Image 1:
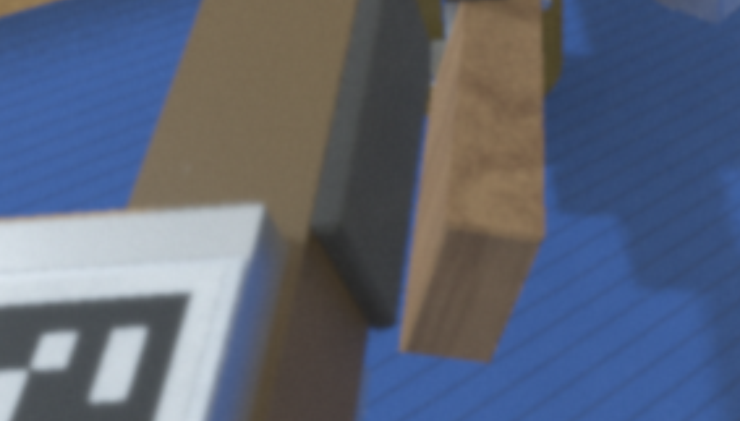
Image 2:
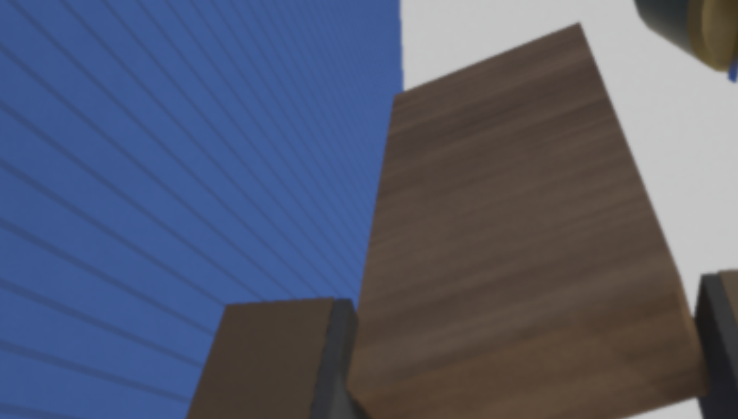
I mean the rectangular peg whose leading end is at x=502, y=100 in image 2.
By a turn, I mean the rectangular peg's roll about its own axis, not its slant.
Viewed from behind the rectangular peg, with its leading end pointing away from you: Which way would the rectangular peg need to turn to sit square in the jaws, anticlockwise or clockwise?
Clockwise
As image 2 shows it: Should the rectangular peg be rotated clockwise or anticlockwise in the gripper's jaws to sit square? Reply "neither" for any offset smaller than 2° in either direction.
Clockwise
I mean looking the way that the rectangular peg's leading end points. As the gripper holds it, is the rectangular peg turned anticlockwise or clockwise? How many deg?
17° anticlockwise
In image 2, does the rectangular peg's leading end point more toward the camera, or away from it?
Away
